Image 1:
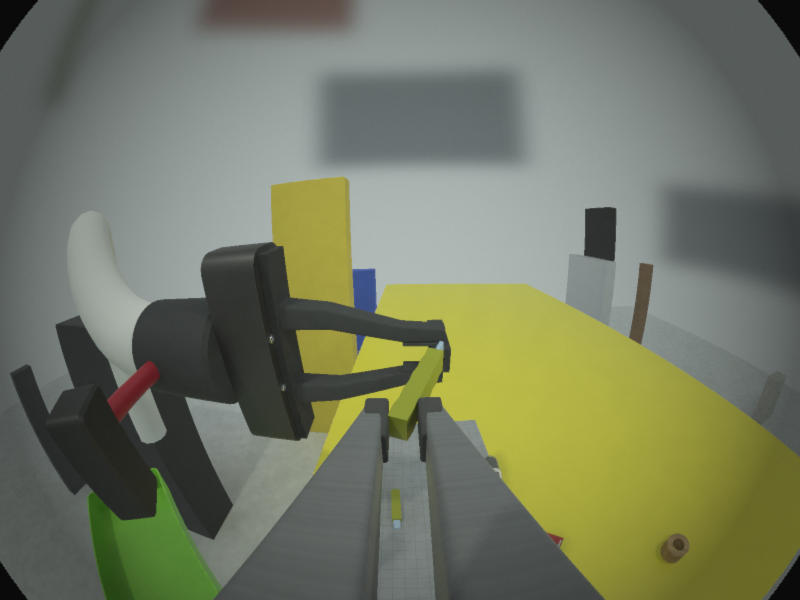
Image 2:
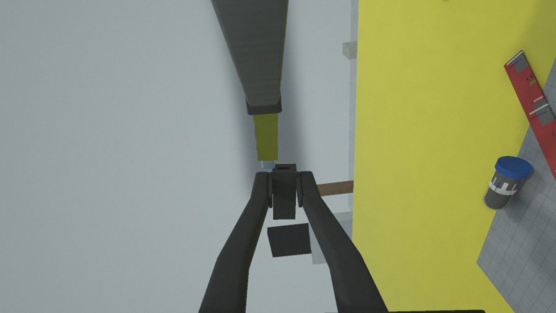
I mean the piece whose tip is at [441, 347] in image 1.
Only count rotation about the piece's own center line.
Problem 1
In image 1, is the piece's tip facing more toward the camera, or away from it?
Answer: Away
